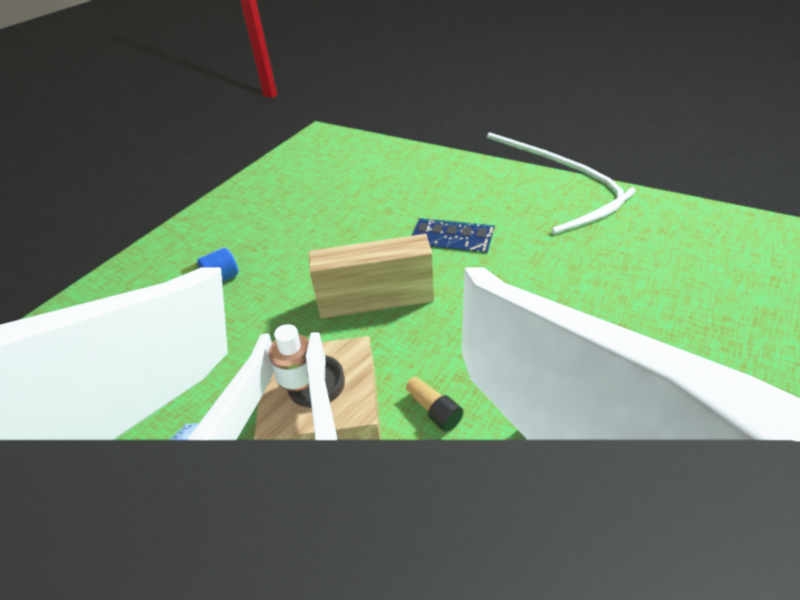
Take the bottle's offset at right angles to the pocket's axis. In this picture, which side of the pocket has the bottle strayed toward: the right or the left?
It has strayed toward the left.

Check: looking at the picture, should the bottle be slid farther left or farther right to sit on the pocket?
Farther right

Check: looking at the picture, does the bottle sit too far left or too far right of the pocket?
Too far left

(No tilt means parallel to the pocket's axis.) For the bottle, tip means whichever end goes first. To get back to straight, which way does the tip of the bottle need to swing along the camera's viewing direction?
Toward the camera

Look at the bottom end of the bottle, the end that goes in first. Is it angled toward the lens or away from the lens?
away

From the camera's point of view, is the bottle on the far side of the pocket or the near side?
The near side

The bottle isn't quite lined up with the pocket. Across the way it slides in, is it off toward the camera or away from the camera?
toward

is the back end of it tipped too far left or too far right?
right
